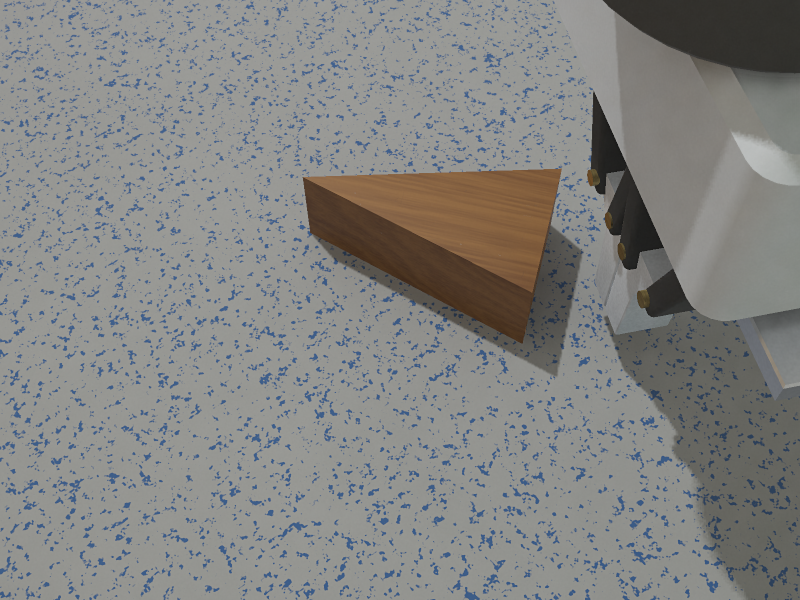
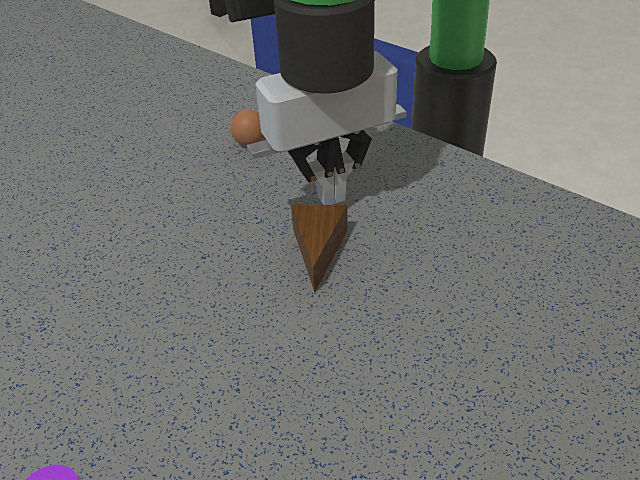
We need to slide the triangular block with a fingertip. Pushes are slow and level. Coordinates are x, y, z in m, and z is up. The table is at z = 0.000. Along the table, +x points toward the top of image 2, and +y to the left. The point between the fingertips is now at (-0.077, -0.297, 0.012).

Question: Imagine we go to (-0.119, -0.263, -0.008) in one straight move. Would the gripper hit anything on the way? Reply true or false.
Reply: true
